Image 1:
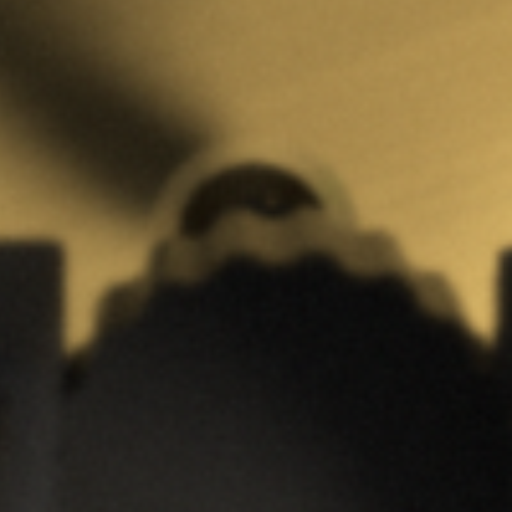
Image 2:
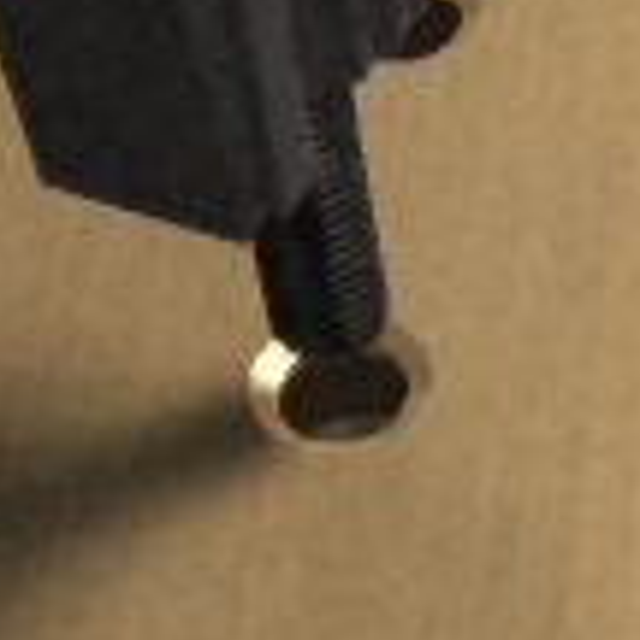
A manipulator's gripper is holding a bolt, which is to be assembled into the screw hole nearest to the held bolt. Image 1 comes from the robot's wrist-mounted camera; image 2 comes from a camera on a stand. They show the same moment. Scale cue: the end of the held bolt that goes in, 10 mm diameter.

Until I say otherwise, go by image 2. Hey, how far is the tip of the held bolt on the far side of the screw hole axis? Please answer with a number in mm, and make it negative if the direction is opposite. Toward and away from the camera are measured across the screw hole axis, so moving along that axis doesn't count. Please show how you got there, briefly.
Image 2: leading end at x=330, y=317, screw hole at x=340, y=382
Image 1: leading end at x=262, y=268, screw hole at x=254, y=242
Let g be the gap along the axis, d the offset away from image 2's camera, and s the offset to the right in image 2
s ≈ 0.2 mm
In image 2 it looks 5.3 mm out along the axis: 0.65 g + 0.76 d = 5.3
In image 1 it looks 0.4 mm across the axis (right is positive): 0.88 d + 0.48 s = 0.4
Solving: g = 7.7 mm, d = 0.3 mm
Final answer: 0.3
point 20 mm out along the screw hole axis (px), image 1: x=262, y=313
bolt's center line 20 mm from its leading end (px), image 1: x=271, y=346
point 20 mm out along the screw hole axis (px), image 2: x=308, y=218
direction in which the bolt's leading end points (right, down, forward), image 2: [0.07, 0.67, 0.74]
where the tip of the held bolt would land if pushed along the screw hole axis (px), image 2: x=342, y=378
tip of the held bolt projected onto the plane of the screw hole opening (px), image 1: x=259, y=242
